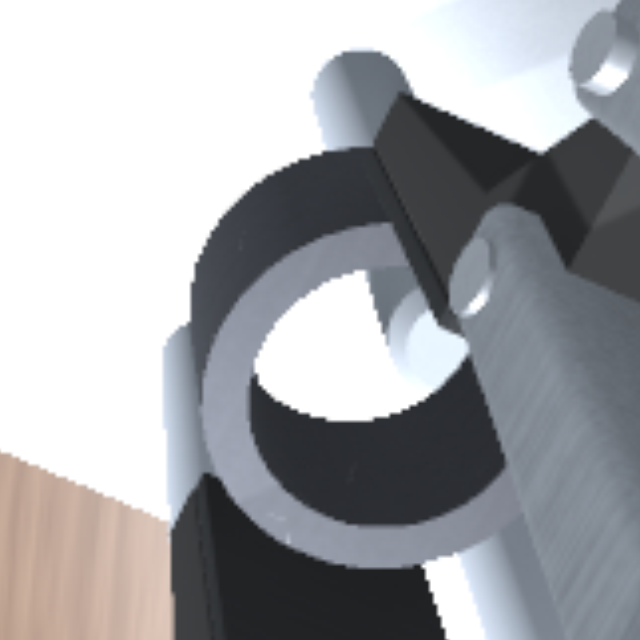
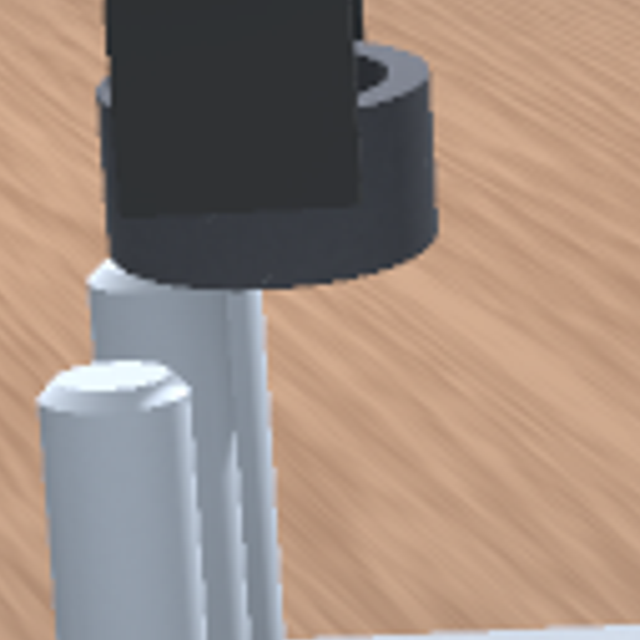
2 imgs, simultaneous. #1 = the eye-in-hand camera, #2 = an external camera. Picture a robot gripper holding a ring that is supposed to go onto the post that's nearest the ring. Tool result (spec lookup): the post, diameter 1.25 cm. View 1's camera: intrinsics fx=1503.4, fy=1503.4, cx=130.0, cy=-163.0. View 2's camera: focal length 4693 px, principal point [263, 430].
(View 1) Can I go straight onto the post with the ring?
No. Swing the ring's rear end 2° left and 3° away from the camera, pivoting on its leading end. Move the ring 0.7 cm right and 0.8 cm away from the camera. Then push it straight on.
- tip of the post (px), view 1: [458, 346]
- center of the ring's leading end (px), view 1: [355, 304]
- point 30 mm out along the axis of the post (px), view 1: [553, 588]
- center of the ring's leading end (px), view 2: [273, 243]
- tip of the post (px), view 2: [155, 260]
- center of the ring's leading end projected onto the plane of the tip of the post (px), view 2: [273, 254]
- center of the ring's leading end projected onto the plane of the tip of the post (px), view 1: [354, 298]
